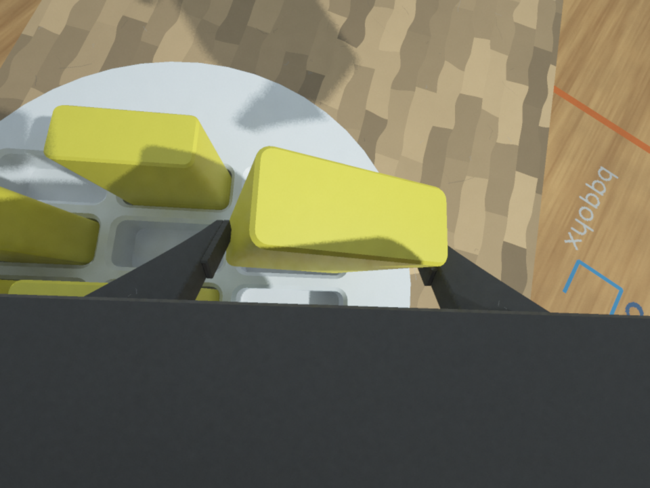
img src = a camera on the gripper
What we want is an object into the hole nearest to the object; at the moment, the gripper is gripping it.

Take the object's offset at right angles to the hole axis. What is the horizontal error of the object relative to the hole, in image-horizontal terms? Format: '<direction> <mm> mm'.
left 1.2 mm
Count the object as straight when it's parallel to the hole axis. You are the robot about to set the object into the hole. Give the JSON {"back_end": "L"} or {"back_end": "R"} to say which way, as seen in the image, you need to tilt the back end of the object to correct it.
{"back_end": "L"}
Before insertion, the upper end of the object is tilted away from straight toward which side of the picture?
Right
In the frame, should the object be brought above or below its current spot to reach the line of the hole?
Above
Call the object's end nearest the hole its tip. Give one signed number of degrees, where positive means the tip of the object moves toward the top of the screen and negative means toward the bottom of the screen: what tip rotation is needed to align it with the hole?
-2.9
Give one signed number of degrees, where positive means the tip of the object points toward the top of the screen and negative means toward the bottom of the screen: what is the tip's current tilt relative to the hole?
2.9
